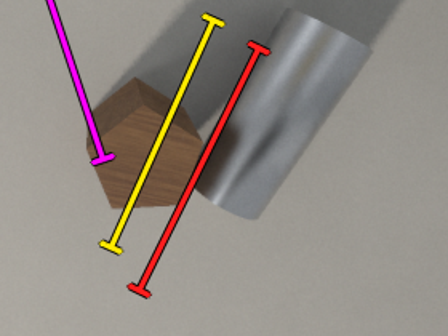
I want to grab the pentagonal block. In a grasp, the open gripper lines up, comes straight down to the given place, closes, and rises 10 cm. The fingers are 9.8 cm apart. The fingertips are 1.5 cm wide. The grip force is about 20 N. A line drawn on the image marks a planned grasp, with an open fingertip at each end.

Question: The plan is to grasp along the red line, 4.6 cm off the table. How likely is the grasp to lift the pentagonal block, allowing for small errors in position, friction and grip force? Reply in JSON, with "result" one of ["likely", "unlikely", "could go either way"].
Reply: {"result": "unlikely"}
